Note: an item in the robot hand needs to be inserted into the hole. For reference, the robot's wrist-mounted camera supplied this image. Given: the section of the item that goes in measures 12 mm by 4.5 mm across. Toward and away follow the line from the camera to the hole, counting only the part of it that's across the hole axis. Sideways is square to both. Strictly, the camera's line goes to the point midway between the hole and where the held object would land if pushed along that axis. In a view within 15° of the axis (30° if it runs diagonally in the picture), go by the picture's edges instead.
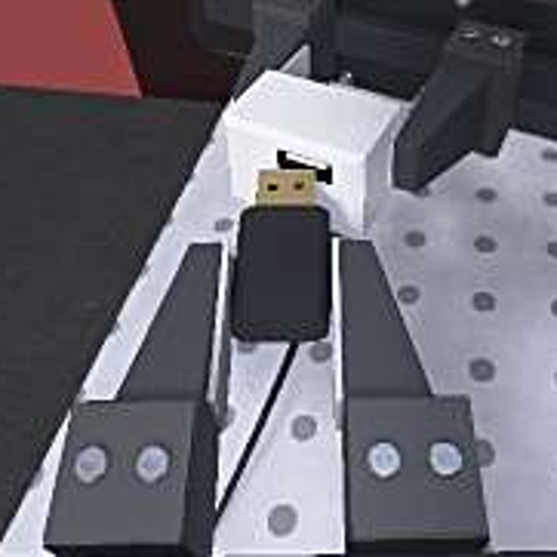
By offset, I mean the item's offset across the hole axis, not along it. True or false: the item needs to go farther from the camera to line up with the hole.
False
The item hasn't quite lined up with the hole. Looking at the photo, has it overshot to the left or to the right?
It has overshot to the left.
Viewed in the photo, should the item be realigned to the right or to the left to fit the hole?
Right
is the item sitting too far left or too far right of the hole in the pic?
too far left
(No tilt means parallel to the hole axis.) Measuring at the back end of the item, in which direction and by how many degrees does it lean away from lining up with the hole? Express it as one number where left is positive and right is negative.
-24°
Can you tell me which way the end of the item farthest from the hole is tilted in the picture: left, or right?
Right
